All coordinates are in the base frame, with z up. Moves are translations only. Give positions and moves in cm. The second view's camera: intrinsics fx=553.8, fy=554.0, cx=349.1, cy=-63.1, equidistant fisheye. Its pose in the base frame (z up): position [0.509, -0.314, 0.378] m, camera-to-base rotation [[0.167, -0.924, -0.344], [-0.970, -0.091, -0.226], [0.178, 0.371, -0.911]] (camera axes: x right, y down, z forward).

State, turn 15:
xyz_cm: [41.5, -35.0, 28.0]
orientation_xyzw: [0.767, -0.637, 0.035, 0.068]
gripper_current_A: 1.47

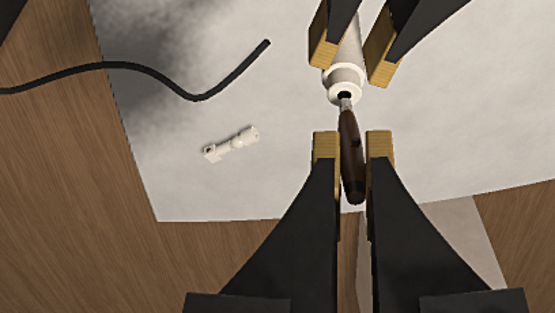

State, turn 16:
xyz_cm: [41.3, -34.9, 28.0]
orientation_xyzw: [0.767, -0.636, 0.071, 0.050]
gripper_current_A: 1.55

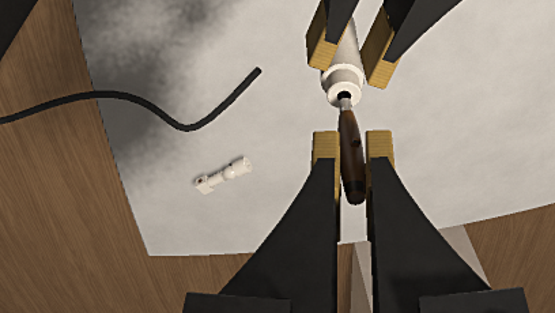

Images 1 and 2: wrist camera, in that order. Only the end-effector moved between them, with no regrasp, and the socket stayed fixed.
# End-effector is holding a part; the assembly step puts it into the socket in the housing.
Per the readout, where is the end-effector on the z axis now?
28.0 cm
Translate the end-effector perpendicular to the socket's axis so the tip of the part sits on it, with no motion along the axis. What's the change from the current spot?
[0.0, 0.0, 0.0]
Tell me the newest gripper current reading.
1.55 A
